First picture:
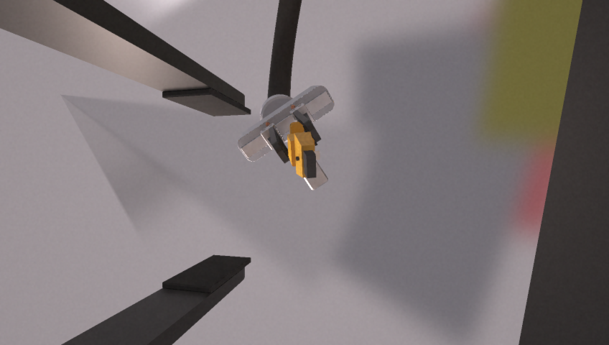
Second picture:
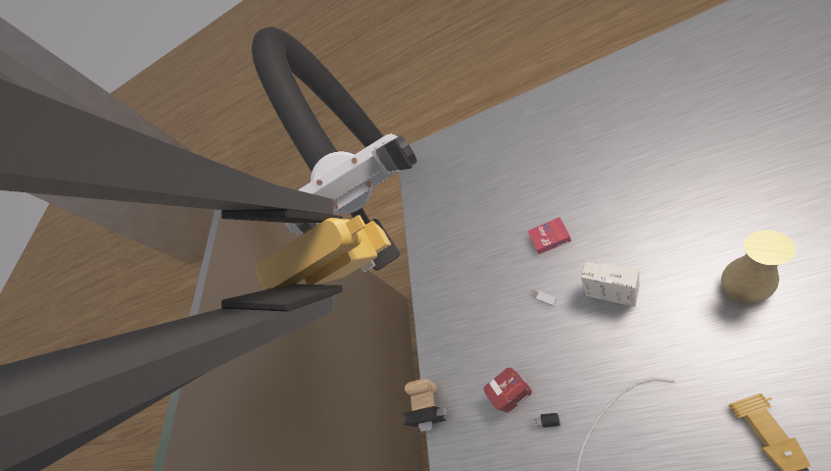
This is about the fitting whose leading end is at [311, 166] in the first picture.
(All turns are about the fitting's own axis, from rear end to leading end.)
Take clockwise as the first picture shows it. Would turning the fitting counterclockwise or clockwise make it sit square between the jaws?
counterclockwise

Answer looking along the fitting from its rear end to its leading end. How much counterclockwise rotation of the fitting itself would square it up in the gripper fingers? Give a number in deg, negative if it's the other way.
-30

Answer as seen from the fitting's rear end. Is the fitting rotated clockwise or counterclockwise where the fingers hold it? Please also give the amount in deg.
counterclockwise, 30°

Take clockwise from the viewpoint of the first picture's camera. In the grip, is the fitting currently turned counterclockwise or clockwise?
clockwise
